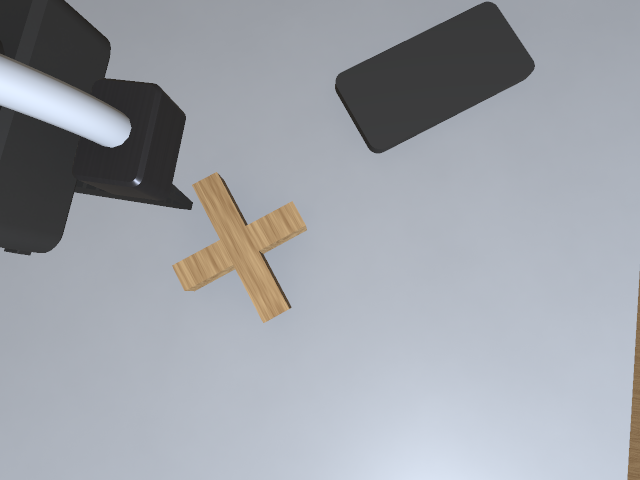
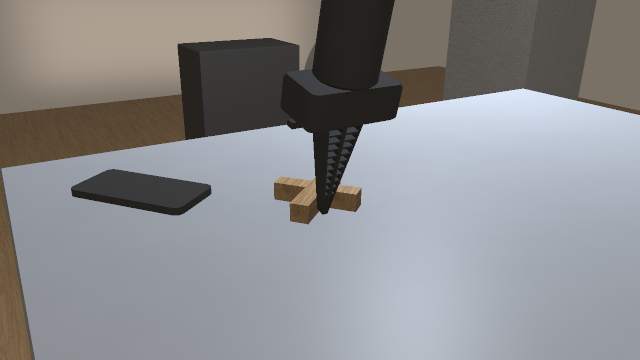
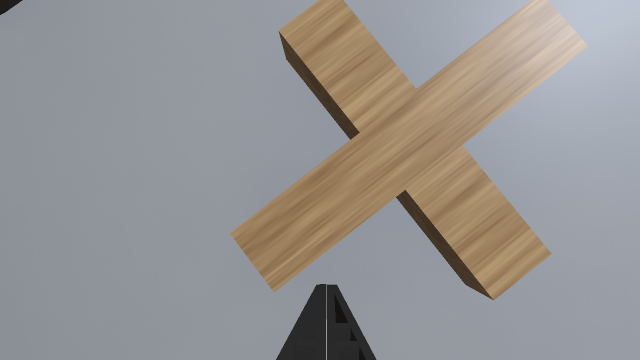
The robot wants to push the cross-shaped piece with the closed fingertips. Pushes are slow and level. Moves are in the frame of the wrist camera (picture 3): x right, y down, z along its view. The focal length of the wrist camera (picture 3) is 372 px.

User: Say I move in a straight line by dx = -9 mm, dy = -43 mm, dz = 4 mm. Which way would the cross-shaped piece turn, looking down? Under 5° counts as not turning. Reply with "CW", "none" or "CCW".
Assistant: CW
